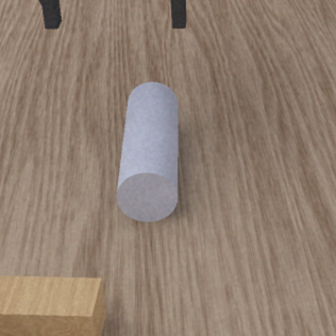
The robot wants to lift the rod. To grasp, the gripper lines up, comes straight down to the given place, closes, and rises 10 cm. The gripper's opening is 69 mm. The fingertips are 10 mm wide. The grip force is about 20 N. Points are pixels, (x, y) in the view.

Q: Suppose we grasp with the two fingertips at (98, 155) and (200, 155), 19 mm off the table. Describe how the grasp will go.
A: It's held firmly, and lifts cleanly.
